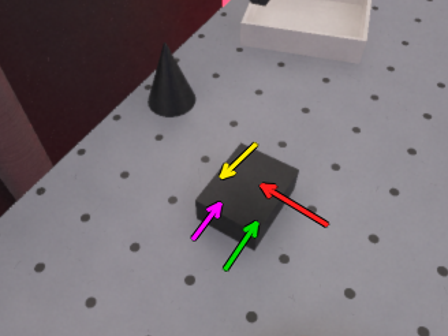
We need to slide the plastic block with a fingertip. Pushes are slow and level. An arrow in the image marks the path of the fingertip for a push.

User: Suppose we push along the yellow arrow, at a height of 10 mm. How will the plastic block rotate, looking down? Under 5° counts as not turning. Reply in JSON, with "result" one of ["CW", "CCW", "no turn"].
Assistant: {"result": "CCW"}
